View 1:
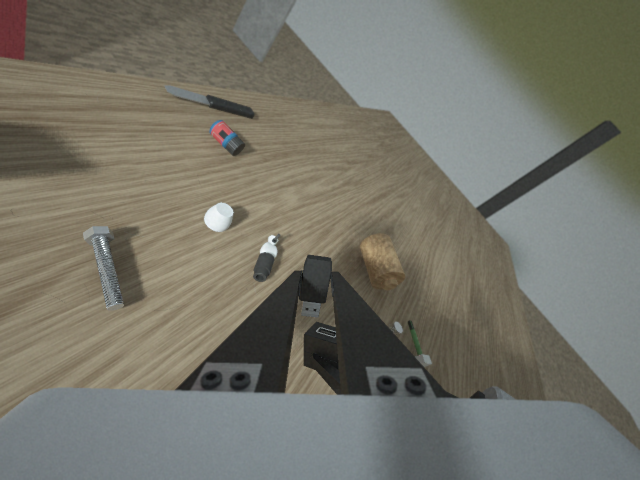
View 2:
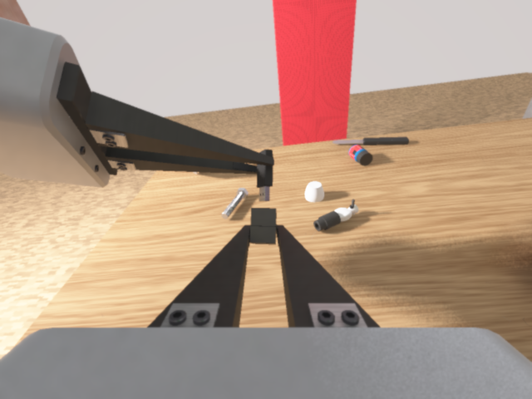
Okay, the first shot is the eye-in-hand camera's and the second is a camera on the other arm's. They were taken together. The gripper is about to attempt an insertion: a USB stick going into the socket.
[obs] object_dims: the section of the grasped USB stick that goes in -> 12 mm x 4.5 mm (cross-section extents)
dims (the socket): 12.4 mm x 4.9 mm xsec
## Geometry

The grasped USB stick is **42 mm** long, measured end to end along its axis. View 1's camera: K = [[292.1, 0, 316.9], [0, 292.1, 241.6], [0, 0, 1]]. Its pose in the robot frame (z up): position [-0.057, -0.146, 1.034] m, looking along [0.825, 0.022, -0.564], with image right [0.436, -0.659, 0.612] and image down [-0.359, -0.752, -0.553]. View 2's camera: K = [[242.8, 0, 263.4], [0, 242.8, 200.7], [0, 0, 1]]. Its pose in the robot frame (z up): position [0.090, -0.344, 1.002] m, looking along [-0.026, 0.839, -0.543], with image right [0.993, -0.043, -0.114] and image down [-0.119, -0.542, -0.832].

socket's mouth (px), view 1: x=327, y=332
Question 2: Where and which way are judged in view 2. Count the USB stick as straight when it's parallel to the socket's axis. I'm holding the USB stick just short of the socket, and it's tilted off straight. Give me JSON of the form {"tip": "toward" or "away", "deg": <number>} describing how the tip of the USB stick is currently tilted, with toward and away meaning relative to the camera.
{"tip": "away", "deg": 8}
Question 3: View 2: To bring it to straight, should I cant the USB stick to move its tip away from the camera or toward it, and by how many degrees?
Tip toward the camera, 8°
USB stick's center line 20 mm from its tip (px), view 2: x=264, y=177
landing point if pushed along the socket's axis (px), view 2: x=263, y=213
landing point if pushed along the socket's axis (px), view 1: x=309, y=328
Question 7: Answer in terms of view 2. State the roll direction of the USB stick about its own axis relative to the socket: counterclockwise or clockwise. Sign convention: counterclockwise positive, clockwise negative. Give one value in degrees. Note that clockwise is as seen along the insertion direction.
+28
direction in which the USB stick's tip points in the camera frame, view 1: [-0.16, 0.93, 0.32]
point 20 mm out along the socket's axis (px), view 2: x=265, y=185
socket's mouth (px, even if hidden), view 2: x=264, y=210
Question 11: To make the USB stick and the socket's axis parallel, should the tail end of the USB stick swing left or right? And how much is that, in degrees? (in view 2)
right, 1°
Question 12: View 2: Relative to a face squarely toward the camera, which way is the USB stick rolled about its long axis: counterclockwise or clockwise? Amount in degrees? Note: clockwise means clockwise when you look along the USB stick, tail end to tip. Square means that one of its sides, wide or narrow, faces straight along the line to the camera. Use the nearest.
Hard to tell from this view: somewhere between 11° counterclockwise and 44° counterclockwise. A closer look or another angle would help.
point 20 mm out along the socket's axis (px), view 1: x=328, y=304
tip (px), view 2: x=264, y=201
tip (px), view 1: x=309, y=315
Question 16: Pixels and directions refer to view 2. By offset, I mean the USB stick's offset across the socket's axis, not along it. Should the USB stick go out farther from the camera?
No
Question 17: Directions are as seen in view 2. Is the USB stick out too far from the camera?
Yes
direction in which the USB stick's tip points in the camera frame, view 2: [-0.02, 1.00, -0.06]
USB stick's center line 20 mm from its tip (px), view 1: x=314, y=288
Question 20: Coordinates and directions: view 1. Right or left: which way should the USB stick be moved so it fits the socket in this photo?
right
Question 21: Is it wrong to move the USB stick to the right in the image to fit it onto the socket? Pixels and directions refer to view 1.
No
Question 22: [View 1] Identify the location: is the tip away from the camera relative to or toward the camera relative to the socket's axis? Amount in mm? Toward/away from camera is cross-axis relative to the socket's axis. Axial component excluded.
away, 4 mm
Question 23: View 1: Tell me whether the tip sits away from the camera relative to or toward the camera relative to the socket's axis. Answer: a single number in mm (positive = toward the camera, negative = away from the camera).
-4
